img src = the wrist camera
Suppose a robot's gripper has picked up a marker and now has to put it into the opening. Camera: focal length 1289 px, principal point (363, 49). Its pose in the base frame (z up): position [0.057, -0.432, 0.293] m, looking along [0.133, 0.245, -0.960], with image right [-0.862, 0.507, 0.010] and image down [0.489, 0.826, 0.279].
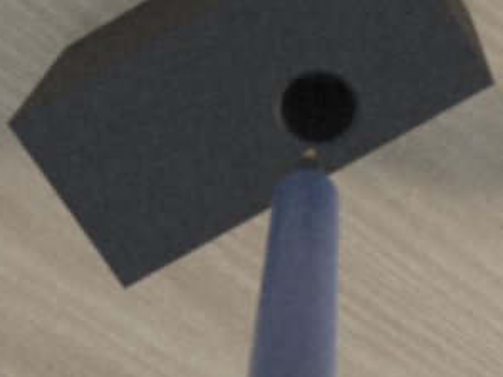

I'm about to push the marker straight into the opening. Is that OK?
Yes. It's lined up and straight, so guide it straight in.

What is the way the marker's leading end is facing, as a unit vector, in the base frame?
[0.00, 0.00, -1.00]

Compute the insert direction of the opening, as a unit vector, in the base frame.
[0.00, 0.00, -1.00]

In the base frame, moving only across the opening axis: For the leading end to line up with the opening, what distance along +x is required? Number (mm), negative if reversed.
-0.7

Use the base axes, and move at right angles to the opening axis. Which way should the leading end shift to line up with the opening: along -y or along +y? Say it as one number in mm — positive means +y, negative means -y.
0.4

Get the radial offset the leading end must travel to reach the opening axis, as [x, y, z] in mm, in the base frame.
[-0.7, 0.4, 0.0]

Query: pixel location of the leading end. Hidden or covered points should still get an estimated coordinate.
(310, 152)

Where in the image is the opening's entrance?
(317, 110)

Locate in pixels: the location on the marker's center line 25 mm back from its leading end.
(306, 202)

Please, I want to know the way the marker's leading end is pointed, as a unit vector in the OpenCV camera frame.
[-0.01, -0.28, 0.96]

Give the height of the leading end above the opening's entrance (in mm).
26.0

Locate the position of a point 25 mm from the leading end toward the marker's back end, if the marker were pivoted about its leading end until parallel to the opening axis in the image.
(306, 202)

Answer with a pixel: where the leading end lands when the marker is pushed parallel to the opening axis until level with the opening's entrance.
(313, 110)
